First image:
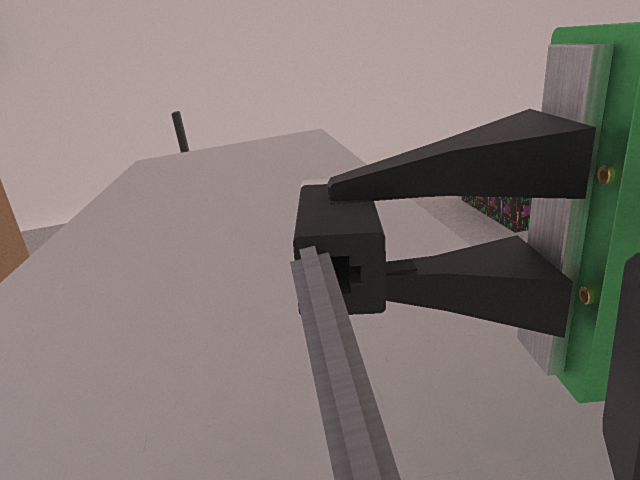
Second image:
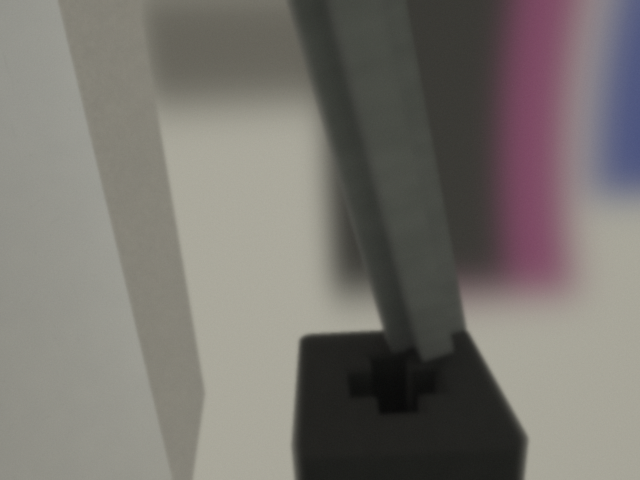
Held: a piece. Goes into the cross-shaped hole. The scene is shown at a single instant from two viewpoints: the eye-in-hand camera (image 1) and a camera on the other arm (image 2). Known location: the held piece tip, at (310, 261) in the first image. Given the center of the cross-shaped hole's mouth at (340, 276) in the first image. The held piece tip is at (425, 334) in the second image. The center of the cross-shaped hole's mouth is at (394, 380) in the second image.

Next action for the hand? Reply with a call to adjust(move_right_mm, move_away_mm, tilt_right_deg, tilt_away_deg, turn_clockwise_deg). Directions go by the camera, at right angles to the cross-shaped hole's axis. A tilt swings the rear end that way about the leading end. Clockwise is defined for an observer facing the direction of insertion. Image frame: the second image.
adjust(-3.5, -7.6, 11, 12, 8)
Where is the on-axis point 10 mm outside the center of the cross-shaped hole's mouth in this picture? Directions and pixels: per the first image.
(342, 296)
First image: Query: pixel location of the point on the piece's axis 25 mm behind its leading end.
(330, 340)
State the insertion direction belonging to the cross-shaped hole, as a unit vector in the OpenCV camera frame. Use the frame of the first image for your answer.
[0.01, -0.37, 0.93]
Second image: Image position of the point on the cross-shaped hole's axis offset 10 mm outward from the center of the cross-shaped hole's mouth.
(393, 297)
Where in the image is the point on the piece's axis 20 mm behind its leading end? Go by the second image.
(389, 188)
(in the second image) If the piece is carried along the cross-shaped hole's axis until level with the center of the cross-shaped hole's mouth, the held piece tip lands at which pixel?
(425, 344)
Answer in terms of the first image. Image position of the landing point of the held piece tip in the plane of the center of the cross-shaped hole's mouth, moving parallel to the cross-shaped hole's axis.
(310, 259)
